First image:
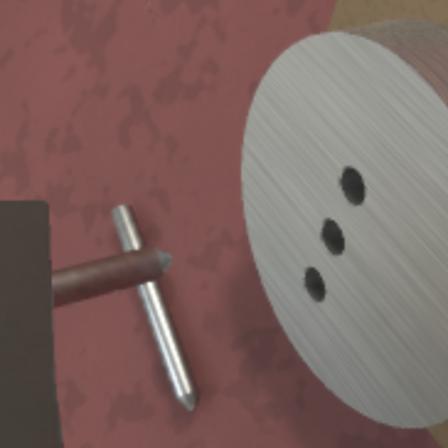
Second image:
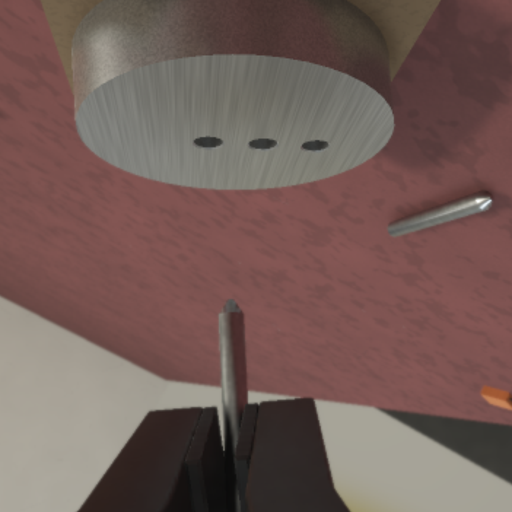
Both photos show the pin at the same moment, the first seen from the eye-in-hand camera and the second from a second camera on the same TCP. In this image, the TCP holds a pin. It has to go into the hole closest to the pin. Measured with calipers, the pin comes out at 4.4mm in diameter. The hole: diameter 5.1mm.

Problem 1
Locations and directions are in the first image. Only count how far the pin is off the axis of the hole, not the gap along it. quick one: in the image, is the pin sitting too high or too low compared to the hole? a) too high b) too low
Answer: b
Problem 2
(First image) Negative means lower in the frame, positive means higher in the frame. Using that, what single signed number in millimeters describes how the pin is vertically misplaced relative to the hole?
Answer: -3.2 mm
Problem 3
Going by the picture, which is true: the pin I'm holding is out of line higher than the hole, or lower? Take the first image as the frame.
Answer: lower
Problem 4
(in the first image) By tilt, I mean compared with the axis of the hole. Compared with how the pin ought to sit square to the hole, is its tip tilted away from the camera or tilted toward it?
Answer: Away from the camera
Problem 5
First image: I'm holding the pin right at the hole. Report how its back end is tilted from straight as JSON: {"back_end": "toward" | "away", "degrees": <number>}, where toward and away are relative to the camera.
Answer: {"back_end": "toward", "degrees": 2}
